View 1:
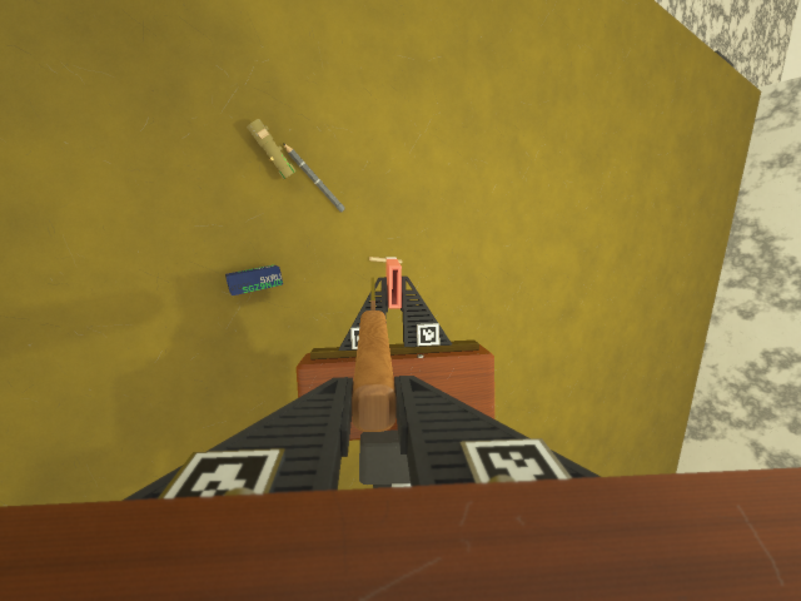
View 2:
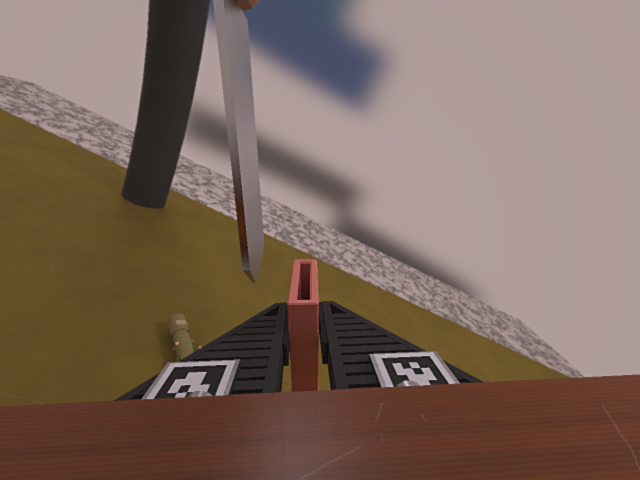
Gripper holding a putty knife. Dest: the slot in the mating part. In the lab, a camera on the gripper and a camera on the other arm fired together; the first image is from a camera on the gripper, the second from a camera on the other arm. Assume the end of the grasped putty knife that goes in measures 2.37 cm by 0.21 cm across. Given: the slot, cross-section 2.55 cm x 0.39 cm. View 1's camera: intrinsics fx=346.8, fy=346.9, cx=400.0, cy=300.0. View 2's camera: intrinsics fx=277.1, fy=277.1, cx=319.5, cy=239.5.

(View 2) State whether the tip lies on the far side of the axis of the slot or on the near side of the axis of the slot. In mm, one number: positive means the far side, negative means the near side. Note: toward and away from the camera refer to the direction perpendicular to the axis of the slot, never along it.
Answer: -0.6
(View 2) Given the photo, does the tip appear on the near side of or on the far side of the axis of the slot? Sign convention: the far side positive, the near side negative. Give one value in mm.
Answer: -0.6
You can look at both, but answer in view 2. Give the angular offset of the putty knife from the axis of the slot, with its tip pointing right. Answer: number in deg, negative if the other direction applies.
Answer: 0
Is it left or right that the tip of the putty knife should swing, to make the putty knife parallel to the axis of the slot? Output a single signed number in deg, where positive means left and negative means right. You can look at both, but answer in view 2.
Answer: 0
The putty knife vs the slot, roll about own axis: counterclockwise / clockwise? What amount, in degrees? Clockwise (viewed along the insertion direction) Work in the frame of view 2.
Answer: 0 deg
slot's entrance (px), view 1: (394, 287)
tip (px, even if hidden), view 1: (372, 292)
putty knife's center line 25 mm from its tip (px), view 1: (373, 300)
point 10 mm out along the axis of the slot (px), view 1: (395, 290)
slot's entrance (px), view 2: (304, 277)
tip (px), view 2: (256, 275)
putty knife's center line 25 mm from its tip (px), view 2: (249, 200)
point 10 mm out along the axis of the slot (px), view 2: (303, 250)
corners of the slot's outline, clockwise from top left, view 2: (300, 261), (310, 261), (309, 298), (296, 298)
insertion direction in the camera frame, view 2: [0.00, 0.94, 0.35]
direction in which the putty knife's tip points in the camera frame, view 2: [0.00, 0.93, 0.36]
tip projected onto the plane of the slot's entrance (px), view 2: (257, 282)
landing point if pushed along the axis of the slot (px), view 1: (372, 291)
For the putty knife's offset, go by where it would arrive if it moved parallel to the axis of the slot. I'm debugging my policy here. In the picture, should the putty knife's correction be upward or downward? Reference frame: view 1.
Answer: Upward
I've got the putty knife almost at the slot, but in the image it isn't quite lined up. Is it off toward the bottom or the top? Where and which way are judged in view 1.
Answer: bottom
